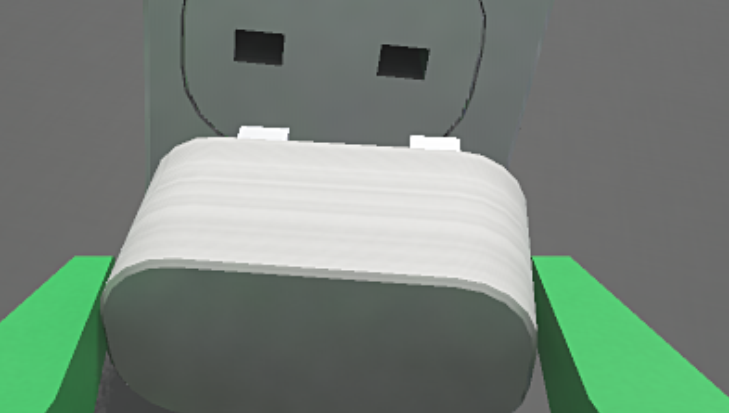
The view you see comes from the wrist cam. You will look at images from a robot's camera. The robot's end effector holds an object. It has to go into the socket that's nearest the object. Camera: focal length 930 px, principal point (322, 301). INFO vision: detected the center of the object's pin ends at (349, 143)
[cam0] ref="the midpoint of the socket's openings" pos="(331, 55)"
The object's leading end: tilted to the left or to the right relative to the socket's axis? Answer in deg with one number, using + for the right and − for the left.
7
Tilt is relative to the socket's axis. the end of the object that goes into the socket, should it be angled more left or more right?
left
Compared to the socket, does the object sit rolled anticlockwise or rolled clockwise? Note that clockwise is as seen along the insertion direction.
anticlockwise
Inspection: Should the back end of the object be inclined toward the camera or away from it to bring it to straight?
The back end should be inclined 2° toward the camera.
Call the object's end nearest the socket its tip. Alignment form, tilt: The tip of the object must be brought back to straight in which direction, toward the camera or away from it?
The tip must be brought back 2° away from the camera.
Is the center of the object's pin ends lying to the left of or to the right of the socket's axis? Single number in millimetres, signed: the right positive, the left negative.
2.2
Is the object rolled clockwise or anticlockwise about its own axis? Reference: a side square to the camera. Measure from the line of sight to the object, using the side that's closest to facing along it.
anticlockwise
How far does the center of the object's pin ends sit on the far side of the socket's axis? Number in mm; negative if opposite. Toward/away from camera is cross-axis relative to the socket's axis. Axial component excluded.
0.7
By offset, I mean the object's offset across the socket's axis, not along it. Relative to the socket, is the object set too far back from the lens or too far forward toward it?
Too far back from the lens, 0.7 mm.
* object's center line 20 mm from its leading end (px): (333, 236)
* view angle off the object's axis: 32 deg
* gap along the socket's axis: 25.8 mm
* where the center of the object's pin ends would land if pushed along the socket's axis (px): (345, 58)
